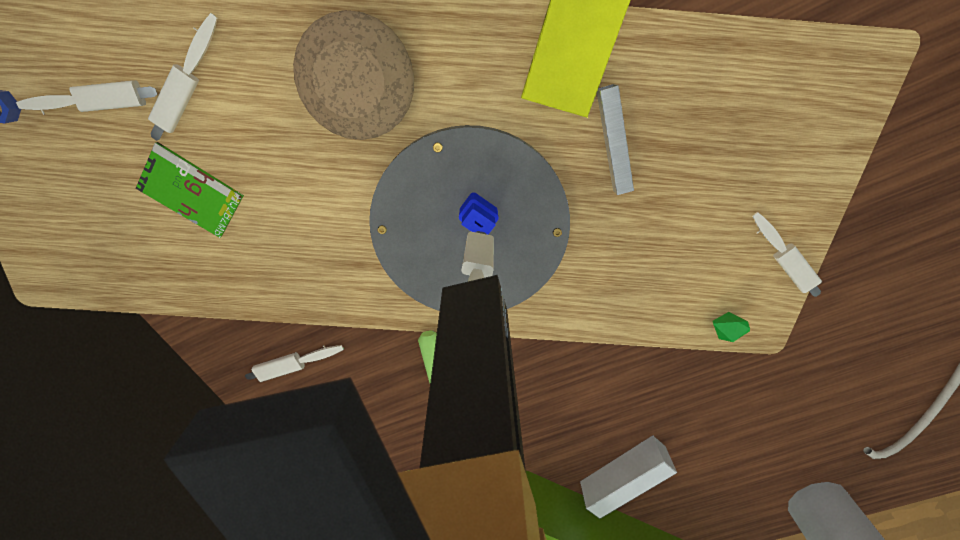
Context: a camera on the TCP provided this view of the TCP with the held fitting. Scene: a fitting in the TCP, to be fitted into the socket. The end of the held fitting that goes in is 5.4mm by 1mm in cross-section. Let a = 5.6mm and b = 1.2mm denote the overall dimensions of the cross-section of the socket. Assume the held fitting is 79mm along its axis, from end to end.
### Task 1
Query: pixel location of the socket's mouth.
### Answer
[478, 224]
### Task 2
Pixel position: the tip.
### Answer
[481, 232]
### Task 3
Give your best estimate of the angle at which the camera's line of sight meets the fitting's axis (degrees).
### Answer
21 degrees
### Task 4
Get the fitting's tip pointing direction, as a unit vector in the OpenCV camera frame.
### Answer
[0.04, -0.43, 0.90]
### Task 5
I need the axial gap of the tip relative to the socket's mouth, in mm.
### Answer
25.1 mm
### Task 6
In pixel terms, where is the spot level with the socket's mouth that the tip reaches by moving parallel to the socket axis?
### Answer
[480, 214]
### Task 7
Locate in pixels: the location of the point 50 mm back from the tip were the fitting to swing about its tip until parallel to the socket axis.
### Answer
[481, 278]
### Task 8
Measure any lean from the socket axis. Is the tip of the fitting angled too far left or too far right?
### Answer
Too far right
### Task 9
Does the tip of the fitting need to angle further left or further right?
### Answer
Further left
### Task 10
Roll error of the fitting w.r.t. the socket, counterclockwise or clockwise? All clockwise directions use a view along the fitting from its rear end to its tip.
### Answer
counterclockwise
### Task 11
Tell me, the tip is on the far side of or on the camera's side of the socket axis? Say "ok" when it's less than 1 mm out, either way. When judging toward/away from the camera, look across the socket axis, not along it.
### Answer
camera's side
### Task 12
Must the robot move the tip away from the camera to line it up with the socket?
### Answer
yes
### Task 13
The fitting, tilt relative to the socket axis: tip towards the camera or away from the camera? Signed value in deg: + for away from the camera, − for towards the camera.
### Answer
1
